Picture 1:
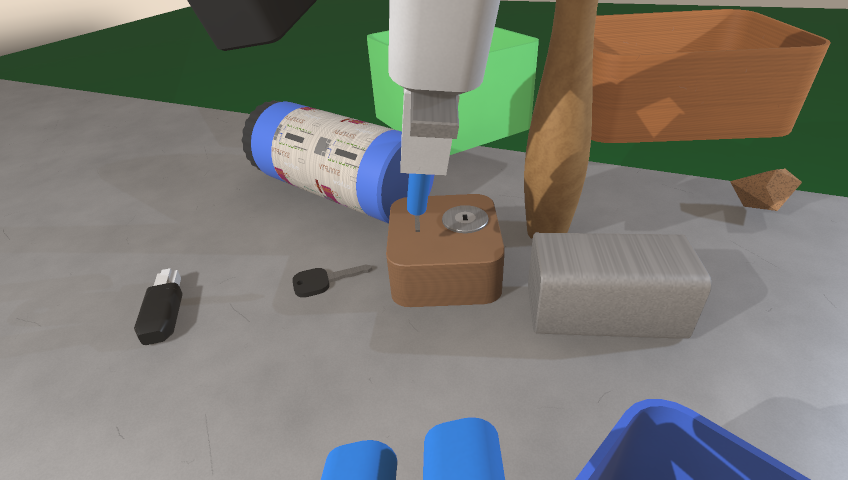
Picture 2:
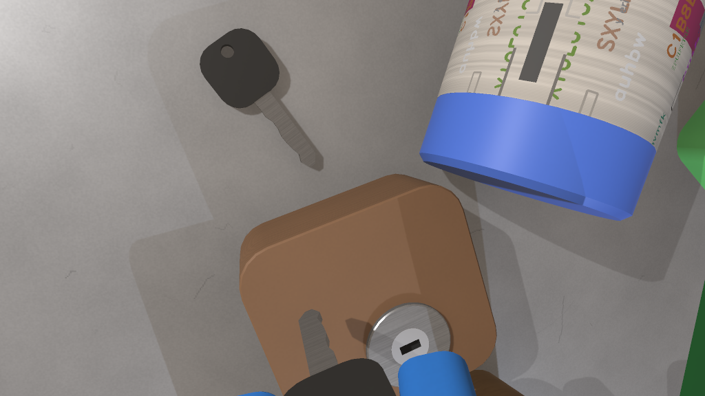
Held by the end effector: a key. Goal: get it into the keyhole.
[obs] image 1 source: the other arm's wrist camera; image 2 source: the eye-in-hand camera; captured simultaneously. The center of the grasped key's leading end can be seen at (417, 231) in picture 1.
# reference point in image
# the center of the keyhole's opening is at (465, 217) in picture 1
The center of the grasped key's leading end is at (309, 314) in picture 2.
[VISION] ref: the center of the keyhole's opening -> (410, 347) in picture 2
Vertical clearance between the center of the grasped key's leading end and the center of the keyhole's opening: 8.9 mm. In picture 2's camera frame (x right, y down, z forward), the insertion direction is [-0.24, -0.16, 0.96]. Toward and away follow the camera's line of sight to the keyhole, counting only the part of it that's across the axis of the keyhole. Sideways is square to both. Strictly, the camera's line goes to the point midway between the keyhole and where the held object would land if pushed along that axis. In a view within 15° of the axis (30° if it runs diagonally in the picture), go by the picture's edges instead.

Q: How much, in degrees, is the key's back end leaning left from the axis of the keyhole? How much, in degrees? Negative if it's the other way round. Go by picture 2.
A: 2.2
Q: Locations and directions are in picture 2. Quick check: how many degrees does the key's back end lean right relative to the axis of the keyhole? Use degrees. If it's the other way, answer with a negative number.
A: -2.2
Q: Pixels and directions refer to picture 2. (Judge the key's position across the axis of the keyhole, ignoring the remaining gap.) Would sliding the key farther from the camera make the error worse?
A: No
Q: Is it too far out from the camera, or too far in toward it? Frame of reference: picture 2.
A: Too far in toward the camera, 31.0 mm.
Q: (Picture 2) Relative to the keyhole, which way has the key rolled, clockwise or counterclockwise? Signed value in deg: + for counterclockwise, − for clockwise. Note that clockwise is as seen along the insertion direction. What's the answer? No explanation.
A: 0.0
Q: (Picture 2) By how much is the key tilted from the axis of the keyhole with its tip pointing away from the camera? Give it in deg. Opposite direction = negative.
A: -1.3
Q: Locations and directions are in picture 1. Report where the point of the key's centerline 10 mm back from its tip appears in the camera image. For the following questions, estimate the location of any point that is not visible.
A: (417, 215)
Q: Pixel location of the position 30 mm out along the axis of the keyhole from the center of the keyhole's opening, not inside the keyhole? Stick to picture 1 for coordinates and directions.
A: (465, 172)
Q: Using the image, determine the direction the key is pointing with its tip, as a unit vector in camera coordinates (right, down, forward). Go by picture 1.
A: [0.02, 0.78, 0.62]
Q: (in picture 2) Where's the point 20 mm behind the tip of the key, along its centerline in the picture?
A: (321, 356)
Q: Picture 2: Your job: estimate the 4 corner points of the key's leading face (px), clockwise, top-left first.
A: (305, 311), (311, 309), (314, 316), (308, 319)
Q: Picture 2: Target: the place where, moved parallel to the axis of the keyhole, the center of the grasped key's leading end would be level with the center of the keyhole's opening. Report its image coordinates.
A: (305, 300)
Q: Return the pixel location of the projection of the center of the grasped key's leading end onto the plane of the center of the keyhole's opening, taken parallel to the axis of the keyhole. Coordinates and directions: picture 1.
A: (418, 244)
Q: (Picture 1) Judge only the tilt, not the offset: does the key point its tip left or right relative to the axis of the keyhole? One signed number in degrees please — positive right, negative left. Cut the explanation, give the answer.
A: -1.7
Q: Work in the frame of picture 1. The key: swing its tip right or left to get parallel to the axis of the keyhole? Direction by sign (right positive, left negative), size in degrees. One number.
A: 1.7
